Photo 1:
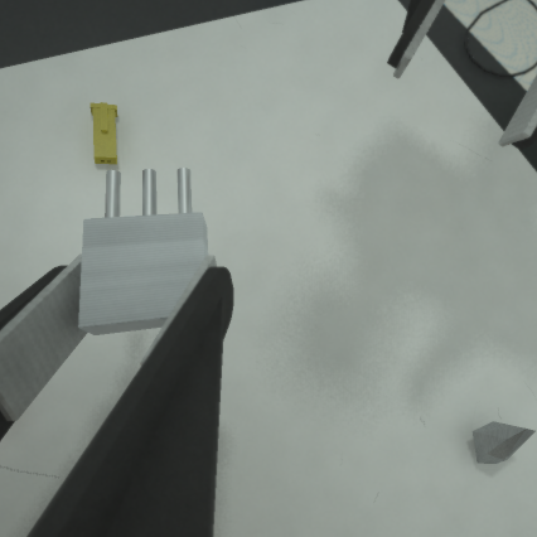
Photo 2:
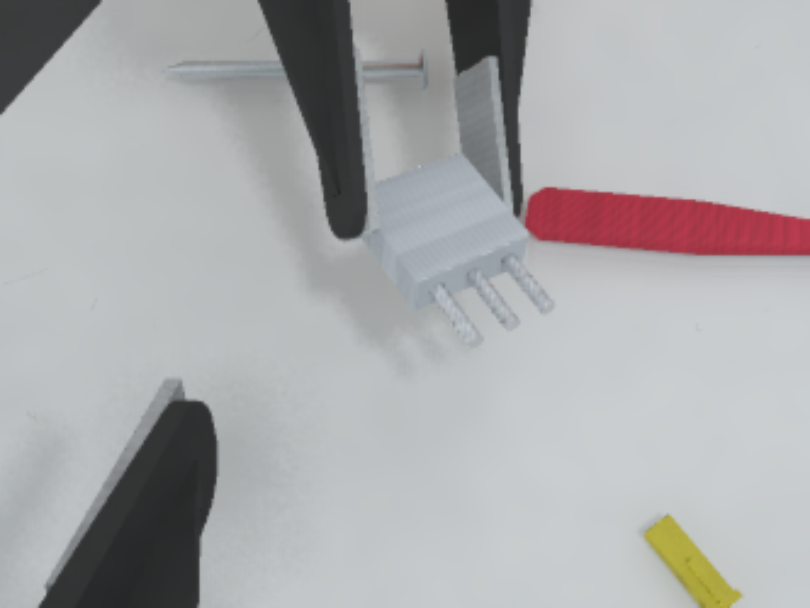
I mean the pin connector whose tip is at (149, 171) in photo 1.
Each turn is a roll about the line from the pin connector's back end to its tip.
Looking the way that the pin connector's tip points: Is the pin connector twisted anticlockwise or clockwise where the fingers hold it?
clockwise

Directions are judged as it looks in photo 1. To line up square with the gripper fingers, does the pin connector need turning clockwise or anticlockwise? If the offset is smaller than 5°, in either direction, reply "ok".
anticlockwise

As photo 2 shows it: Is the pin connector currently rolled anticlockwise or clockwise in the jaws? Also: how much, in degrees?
13° anticlockwise
